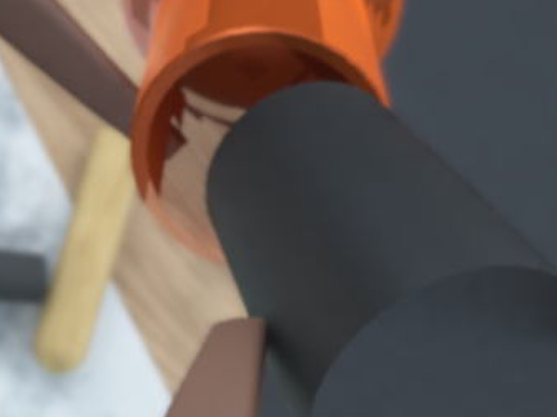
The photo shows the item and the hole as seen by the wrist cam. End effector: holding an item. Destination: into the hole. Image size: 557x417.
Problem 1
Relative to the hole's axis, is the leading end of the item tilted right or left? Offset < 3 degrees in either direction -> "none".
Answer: Left

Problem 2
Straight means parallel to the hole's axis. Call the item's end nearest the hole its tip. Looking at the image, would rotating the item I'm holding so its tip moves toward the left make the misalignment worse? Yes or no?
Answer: Yes

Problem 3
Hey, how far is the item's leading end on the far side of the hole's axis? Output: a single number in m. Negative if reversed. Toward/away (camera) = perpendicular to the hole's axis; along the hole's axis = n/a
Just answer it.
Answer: 0.0006

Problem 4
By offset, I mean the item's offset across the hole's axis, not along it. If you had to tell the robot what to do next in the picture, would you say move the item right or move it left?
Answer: I'd say move it left.

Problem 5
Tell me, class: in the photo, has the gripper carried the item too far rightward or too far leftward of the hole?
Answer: It has carried it too far rightward.

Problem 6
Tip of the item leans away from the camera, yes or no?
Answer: No

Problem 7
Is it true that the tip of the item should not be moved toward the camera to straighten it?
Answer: Yes
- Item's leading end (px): (306, 178)
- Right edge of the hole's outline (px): (379, 152)
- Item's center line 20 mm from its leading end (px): (371, 272)
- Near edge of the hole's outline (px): (257, 45)
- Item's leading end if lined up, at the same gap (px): (264, 175)
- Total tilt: 18.8 degrees
